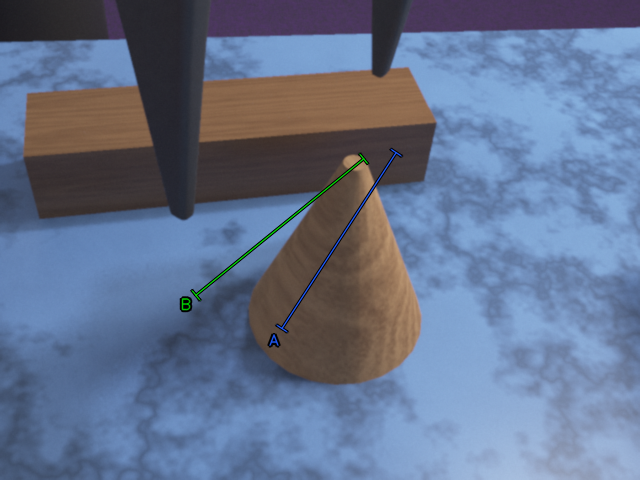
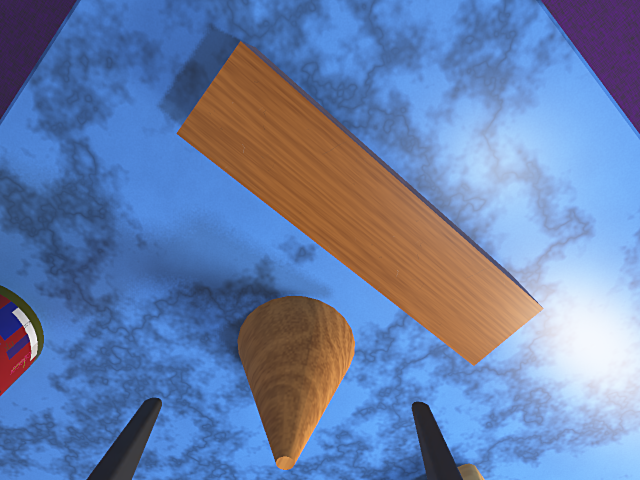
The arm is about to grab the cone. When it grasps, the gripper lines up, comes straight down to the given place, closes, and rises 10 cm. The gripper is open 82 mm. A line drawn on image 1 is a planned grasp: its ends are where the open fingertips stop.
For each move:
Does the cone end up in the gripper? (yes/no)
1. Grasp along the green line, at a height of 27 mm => no
